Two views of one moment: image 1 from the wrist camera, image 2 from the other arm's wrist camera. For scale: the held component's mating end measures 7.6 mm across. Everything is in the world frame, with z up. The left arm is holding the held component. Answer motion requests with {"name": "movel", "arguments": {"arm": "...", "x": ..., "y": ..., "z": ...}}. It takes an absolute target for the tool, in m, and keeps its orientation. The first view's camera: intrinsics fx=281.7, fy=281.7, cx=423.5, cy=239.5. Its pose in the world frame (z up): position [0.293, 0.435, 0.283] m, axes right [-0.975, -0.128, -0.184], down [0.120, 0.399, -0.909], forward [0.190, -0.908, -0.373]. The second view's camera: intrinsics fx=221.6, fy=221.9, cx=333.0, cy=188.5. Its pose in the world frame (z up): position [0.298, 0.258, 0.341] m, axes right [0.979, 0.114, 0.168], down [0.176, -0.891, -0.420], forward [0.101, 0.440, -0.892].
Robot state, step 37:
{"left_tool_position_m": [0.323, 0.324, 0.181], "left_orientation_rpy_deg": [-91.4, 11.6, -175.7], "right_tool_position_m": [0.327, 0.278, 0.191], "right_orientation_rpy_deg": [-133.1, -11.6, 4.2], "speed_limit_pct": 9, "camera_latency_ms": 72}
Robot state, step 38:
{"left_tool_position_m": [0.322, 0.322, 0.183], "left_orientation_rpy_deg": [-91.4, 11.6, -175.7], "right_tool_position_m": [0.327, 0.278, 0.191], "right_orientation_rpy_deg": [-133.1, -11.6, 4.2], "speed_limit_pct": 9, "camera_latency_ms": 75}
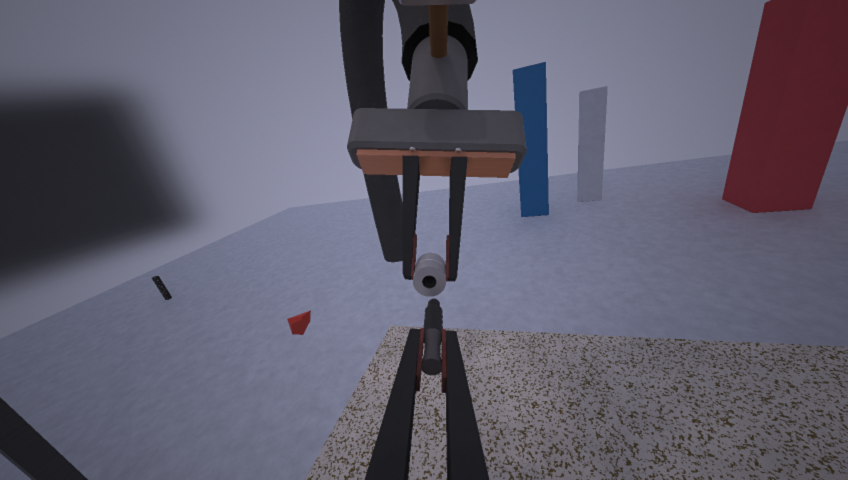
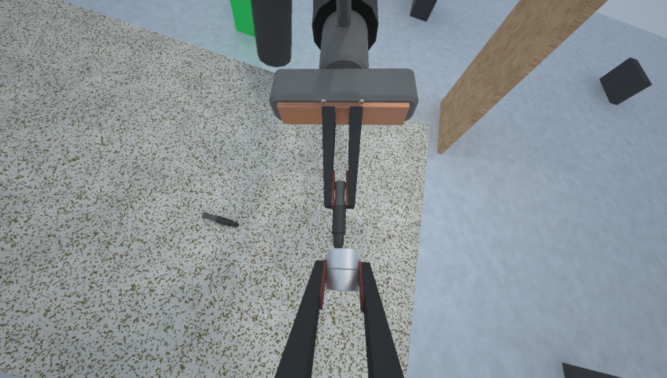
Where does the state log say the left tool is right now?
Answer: [0.322, 0.322, 0.183]
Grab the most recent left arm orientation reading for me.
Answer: [-91.4, 11.6, -175.7]
